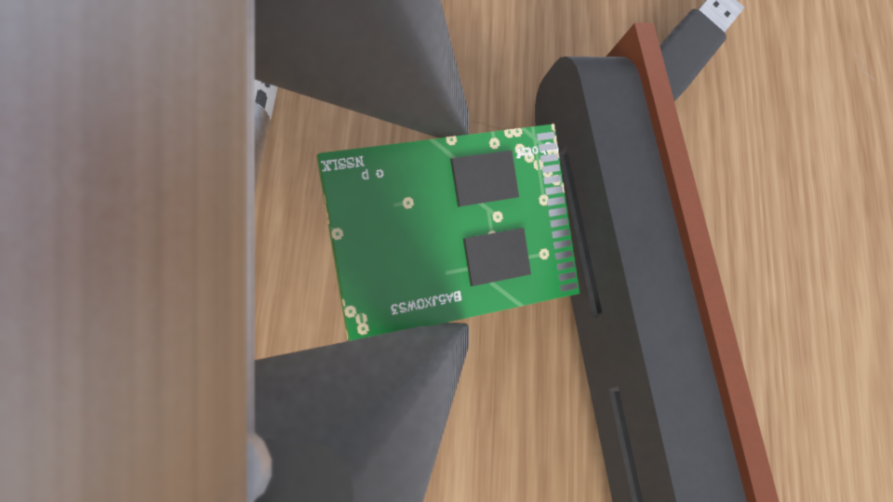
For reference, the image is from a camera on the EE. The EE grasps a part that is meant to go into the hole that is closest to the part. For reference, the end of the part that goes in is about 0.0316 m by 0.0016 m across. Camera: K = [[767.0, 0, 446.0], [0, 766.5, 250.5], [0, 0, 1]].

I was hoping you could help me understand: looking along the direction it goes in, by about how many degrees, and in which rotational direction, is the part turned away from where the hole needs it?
17.8° clockwise

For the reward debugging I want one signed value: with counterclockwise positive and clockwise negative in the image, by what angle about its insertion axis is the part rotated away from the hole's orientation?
-17.8°

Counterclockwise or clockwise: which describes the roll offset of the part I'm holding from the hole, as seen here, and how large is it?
Clockwise, 17.8°.

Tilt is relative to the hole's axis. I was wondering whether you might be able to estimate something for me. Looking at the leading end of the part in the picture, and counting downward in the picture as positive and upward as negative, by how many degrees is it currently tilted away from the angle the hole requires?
-5.7°

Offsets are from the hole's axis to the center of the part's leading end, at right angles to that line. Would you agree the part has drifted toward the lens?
Yes

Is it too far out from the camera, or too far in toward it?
Too far in toward the camera, 2.2 mm.

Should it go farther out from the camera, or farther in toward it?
Farther out from the camera, 2.2 mm.

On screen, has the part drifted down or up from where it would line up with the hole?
Up

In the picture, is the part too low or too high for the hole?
It's too high in the picture.

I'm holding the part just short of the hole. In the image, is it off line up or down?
up

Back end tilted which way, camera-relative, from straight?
Toward the camera.
